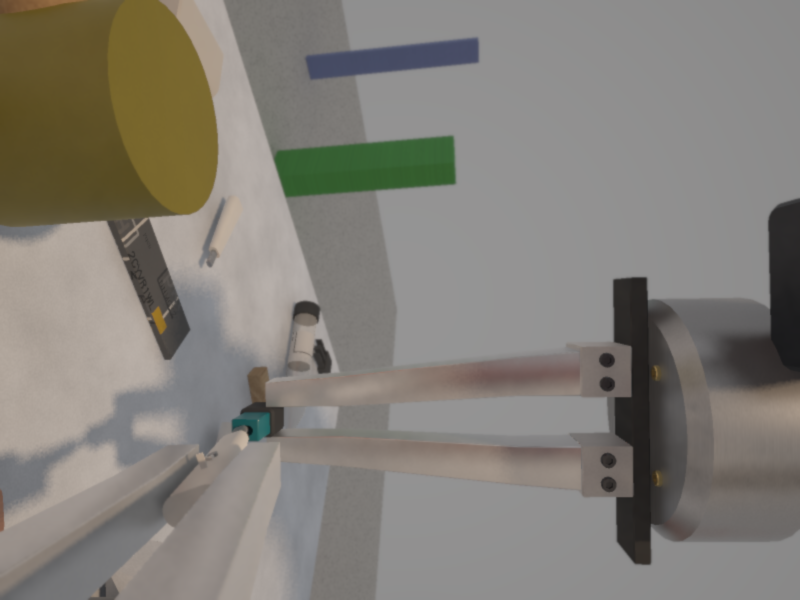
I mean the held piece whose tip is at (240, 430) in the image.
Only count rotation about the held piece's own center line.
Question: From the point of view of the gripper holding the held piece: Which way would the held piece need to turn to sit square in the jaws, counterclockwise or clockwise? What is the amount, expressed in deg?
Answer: 17.0° clockwise

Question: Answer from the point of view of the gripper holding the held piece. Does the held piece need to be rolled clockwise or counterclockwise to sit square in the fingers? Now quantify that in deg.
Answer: 17.0° clockwise

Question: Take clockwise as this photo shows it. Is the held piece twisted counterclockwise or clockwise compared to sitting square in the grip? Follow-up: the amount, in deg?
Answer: 17.0° counterclockwise
